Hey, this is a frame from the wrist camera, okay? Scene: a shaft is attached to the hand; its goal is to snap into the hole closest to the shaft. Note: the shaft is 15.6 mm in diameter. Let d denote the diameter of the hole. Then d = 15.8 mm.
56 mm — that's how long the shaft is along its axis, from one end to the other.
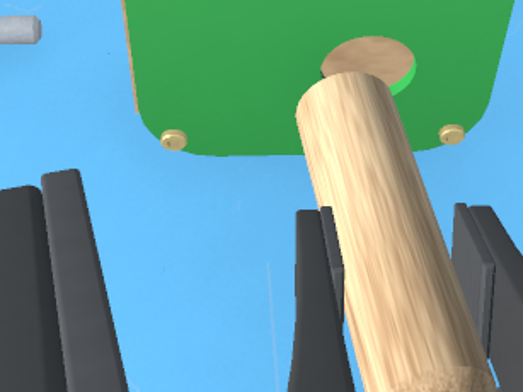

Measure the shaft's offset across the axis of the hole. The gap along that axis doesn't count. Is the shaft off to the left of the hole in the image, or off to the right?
It's off to the left.
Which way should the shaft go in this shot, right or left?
It should go right.
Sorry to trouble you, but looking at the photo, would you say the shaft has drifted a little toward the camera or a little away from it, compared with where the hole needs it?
toward
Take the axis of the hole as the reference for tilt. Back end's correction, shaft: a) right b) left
b
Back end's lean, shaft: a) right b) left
a
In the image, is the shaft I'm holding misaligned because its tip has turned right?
No
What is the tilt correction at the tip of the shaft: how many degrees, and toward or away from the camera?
4.5° toward the camera
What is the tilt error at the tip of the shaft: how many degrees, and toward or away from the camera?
4.5° away from the camera
